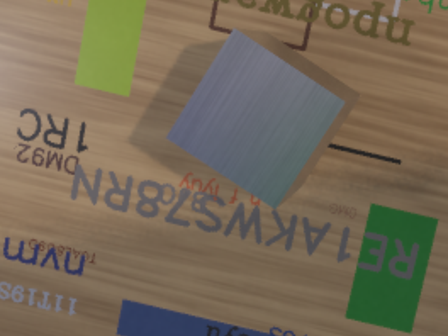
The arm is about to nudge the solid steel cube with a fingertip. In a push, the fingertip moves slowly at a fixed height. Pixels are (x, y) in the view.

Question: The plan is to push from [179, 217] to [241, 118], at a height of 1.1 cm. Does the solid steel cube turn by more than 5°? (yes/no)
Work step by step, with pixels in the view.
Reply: In the view, it goes mostly up.
The center of mass is at [270, 114]. Projected to the push's height, it's at [277, 112].
The push's line passes left of the center of mass.
Pushing up, left of the center of mass, turns it clockwise.
Answer: yes
